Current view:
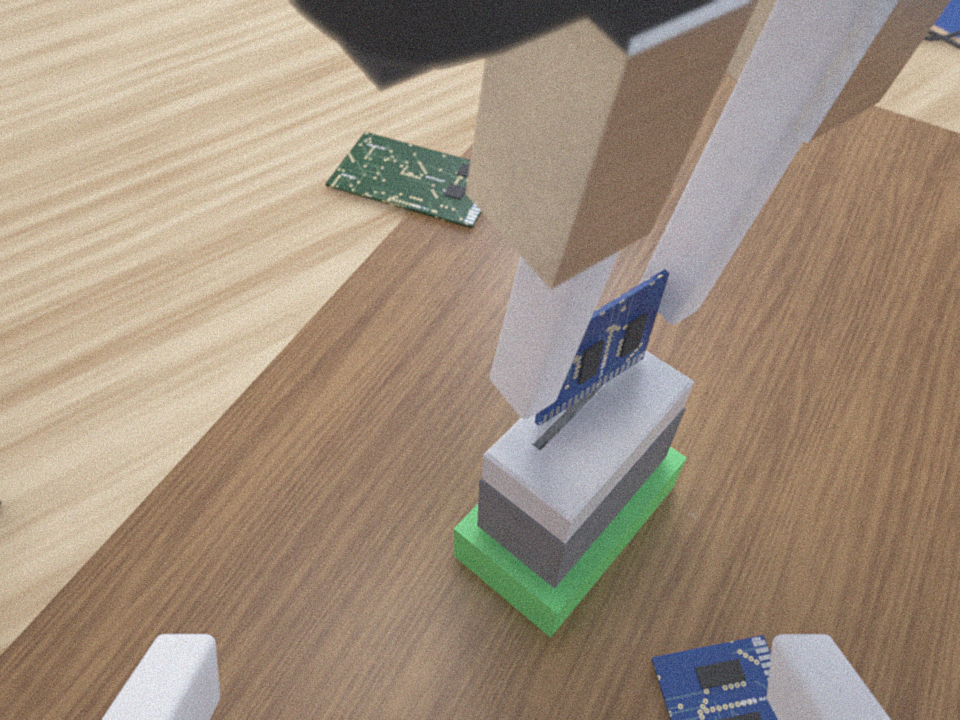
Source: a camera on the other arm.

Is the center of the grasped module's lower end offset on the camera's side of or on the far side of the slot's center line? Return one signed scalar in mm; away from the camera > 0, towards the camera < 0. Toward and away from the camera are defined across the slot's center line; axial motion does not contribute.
3.0
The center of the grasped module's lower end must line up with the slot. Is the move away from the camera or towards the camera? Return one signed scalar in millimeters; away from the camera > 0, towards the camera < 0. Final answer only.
-3.0
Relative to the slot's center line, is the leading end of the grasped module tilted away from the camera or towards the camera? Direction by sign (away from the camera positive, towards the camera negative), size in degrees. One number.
0
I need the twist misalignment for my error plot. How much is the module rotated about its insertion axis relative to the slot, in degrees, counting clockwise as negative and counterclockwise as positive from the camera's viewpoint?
-12°
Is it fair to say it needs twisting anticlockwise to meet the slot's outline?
Yes
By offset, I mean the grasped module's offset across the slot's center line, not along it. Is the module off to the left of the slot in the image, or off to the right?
It's off to the right.
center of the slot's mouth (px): (581, 400)
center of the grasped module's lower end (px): (590, 390)
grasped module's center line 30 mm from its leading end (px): (607, 314)
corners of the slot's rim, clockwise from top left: (619, 355), (626, 360), (540, 450), (532, 444)
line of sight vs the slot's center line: 35°
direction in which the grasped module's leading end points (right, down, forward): [-0.02, 0.60, 0.80]
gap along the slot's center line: 1.3 mm
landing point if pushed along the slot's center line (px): (589, 392)
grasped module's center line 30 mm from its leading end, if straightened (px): (607, 314)
